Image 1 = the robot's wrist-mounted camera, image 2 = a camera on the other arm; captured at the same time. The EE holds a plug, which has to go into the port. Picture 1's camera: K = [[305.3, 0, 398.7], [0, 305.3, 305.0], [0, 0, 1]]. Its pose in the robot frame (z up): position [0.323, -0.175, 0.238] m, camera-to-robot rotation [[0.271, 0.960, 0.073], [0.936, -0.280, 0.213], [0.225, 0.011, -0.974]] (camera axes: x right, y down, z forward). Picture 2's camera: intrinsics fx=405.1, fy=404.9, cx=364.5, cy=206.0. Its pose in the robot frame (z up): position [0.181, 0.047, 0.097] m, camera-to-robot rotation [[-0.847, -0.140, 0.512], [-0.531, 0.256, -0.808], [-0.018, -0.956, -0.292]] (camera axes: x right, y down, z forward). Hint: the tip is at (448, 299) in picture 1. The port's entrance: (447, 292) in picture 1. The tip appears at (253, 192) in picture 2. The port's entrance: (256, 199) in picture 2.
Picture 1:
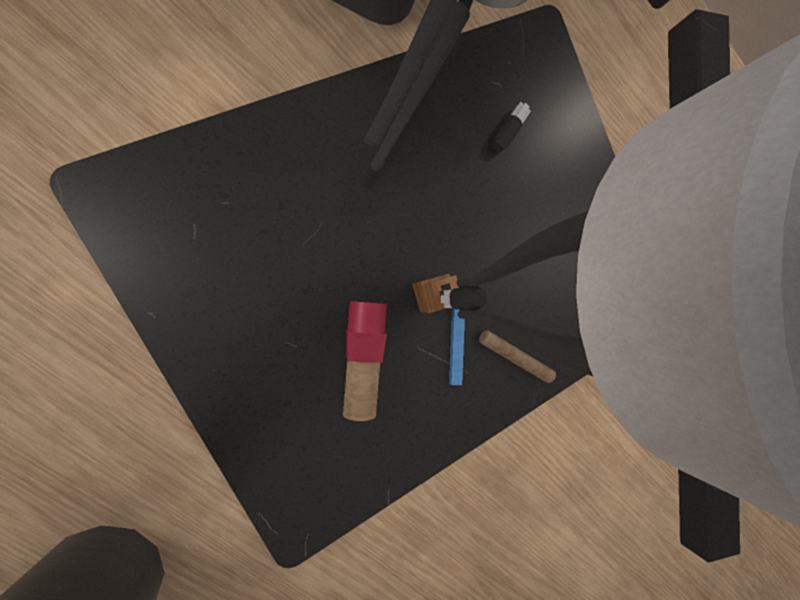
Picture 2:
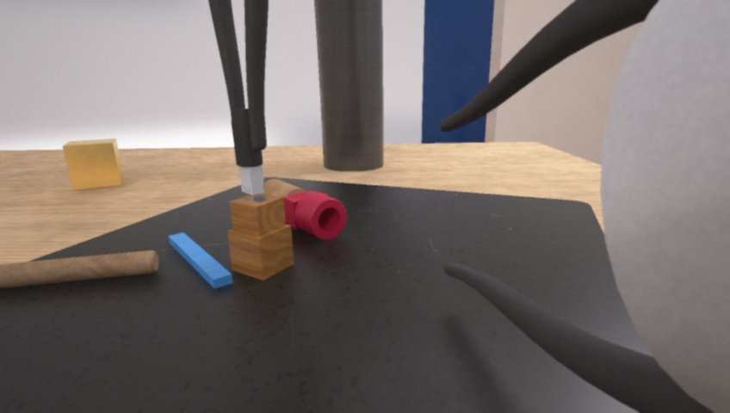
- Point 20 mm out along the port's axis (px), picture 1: (459, 291)
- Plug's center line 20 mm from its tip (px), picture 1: (461, 298)
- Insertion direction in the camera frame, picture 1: [-0.22, -0.01, 0.97]
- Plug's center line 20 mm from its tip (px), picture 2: (248, 155)
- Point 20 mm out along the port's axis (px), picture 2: (253, 162)
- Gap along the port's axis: 3 mm
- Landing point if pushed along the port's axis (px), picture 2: (253, 197)
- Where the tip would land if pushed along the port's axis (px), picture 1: (446, 299)
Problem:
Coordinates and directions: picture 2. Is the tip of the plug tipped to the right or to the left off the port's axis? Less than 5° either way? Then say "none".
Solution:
none
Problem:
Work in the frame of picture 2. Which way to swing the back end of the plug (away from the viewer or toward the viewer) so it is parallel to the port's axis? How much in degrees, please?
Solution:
0.6° away
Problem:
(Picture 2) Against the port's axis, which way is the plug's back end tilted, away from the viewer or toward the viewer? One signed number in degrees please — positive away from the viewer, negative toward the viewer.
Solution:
-0.6
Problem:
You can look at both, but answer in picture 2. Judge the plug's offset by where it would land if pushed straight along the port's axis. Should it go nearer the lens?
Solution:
Yes
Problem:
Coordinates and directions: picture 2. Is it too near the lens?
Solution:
No
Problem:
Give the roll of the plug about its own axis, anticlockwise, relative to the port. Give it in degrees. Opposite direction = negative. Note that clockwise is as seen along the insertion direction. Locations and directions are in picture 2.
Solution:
-14.0
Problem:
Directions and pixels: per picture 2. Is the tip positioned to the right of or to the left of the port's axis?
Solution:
Left
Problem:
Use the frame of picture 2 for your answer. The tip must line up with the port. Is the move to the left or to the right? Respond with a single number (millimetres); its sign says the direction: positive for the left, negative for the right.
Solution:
-2
